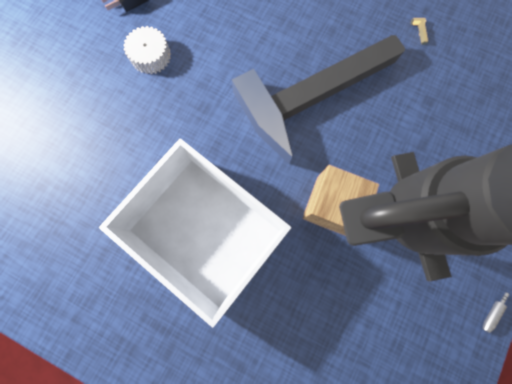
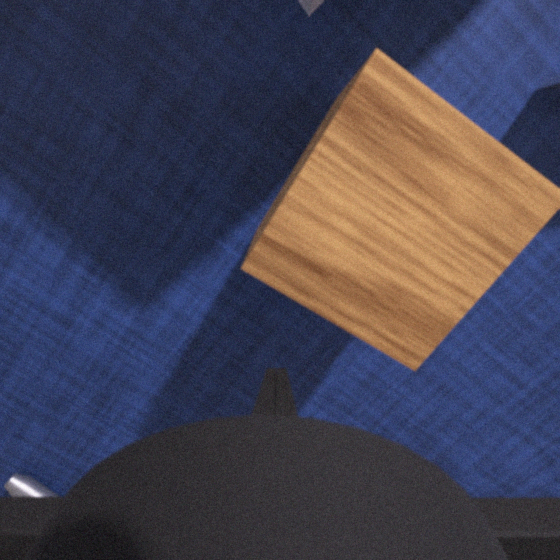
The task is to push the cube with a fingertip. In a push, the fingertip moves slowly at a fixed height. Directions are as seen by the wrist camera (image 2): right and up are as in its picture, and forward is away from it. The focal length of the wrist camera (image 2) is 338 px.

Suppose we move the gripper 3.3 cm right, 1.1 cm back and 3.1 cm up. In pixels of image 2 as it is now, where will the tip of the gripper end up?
(401, 267)

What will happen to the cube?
It slides, and turns counterclockwise by about 25° (seen from above).

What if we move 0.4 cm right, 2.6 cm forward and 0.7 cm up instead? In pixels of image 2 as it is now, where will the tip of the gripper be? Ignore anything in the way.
(287, 335)
